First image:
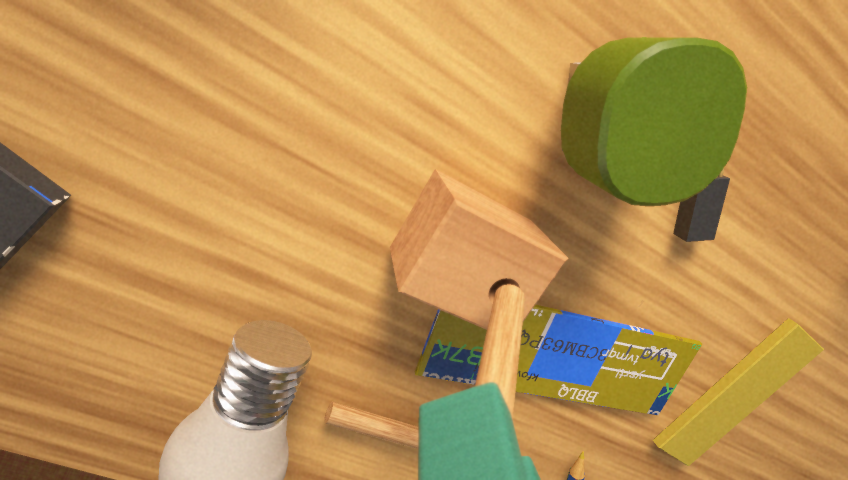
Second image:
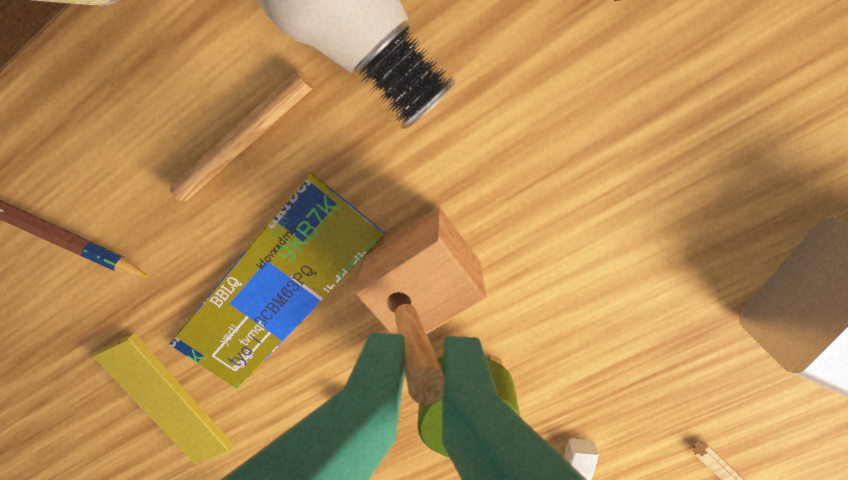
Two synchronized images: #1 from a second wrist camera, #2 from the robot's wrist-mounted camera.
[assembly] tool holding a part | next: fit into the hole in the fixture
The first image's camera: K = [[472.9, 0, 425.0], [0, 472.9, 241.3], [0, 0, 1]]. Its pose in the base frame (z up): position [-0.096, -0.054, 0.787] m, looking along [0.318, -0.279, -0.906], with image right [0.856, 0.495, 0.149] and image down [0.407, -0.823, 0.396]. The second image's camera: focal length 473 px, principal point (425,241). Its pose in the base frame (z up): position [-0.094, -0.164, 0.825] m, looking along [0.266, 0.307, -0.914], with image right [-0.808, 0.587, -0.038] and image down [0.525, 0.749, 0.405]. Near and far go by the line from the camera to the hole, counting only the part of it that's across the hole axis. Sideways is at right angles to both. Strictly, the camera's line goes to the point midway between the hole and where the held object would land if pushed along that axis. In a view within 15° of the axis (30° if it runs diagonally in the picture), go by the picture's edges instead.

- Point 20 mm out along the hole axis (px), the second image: (394,332)
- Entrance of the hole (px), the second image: (399,303)
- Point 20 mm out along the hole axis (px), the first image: (527,330)
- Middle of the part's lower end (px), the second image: (406,315)
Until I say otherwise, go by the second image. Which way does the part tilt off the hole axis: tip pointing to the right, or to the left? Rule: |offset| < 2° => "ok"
Left
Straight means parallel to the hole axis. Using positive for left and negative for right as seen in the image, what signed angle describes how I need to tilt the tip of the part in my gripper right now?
-4.8°
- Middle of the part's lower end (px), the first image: (509,297)
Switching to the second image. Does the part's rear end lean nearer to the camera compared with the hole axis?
Yes
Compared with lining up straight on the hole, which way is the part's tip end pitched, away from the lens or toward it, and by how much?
Away from the lens, 21.9°
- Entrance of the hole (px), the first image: (504,292)
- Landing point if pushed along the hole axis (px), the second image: (407,303)
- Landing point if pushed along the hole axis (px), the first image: (501,284)
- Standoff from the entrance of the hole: 8.2 mm
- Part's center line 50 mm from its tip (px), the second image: (417,353)
